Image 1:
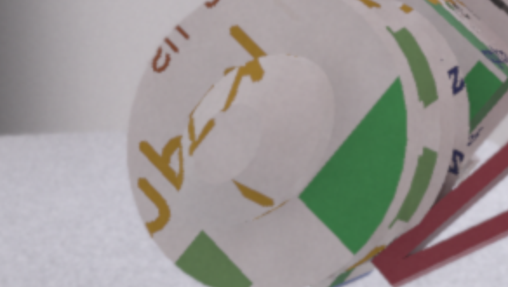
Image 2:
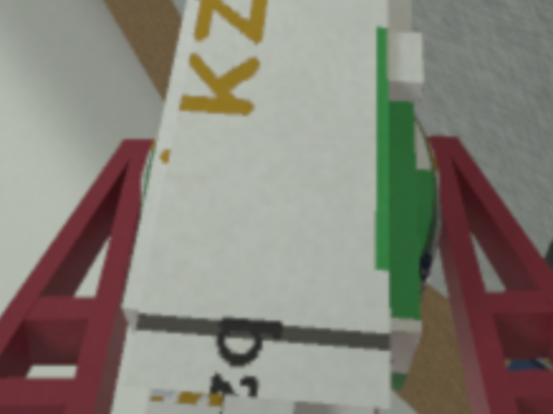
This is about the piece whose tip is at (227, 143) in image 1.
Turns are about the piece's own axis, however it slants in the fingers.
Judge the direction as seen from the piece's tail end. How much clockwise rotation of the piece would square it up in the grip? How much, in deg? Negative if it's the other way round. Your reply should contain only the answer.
-4.9
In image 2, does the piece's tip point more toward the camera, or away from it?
Away
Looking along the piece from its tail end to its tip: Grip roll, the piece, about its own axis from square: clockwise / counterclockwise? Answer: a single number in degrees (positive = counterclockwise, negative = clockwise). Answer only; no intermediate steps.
-4.9
